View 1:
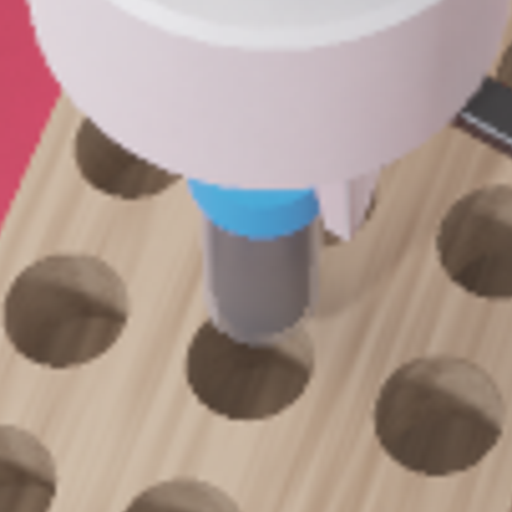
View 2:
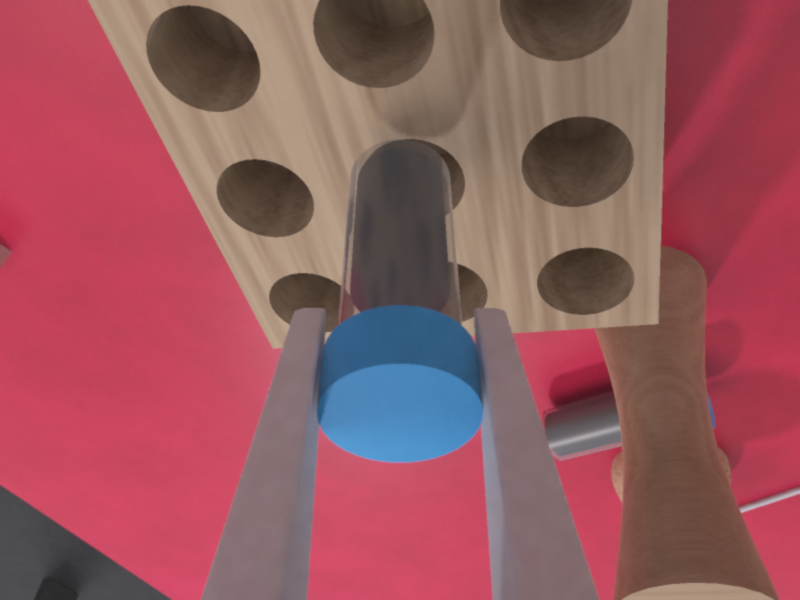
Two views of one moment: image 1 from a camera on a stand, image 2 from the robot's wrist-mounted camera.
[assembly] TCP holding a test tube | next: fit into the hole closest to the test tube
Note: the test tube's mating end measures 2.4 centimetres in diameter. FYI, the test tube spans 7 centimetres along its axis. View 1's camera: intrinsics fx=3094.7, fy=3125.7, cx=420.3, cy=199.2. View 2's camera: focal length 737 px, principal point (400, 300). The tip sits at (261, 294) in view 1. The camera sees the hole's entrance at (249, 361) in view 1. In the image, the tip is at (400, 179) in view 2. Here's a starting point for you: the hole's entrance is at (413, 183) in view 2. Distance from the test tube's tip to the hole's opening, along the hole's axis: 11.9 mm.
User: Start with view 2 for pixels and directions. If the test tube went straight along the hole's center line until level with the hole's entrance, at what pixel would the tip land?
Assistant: (405, 150)

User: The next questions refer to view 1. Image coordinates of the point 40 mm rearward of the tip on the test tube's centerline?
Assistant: (261, 207)

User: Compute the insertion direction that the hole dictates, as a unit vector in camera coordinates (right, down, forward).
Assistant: [0.06, 0.48, 0.88]

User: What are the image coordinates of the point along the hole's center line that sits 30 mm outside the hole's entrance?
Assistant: (233, 296)

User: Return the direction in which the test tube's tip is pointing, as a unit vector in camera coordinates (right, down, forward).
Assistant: [-0.05, 0.44, 0.89]

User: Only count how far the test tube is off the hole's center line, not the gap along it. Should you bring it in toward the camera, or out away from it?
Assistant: In toward the camera

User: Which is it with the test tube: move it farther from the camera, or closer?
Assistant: Move it closer to the camera, 8 mm.

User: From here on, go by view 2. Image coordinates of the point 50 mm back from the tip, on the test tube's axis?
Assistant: (400, 333)

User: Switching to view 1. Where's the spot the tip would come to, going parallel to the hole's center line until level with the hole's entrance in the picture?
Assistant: (267, 319)

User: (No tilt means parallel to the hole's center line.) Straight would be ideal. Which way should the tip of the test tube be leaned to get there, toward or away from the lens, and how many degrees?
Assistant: Toward the lens, 4°

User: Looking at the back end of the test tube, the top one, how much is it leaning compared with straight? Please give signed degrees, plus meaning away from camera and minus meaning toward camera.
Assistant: -4°

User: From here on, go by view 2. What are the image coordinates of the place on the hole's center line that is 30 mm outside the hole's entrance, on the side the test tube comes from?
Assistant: (400, 261)

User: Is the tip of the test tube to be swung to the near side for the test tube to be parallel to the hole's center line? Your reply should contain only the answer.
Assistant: Yes

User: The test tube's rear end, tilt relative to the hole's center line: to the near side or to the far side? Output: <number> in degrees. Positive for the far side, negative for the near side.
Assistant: -2
